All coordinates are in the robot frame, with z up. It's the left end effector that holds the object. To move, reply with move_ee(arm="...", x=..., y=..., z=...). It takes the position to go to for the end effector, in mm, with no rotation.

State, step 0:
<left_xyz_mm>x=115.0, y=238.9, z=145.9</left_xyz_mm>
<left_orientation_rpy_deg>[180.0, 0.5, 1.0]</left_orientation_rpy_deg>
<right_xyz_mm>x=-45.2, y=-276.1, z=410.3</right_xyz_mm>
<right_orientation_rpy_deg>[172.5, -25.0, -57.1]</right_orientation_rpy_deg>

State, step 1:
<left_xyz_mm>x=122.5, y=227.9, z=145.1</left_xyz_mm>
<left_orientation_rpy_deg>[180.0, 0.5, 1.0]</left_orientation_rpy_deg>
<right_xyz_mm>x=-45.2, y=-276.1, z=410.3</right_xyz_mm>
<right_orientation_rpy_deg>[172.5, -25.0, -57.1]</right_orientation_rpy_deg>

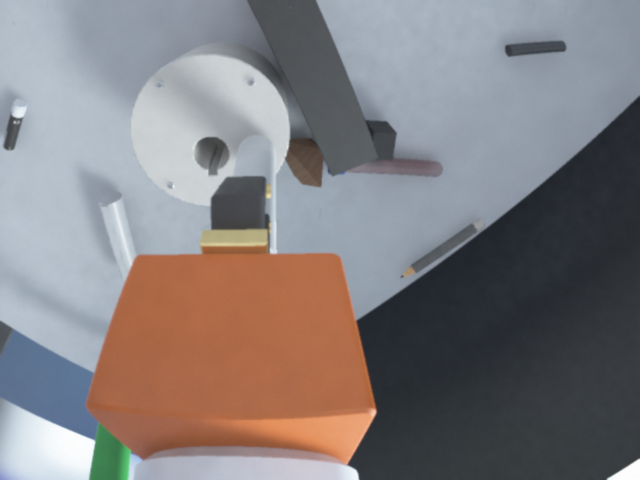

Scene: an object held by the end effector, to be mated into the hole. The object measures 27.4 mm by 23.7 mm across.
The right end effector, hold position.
move_ee(arm="right", x=-45.2, y=-276.1, z=410.3)
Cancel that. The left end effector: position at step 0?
x=115.0, y=238.9, z=145.9
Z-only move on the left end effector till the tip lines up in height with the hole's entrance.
move_ee(arm="left", x=122.5, y=227.9, z=143.0)
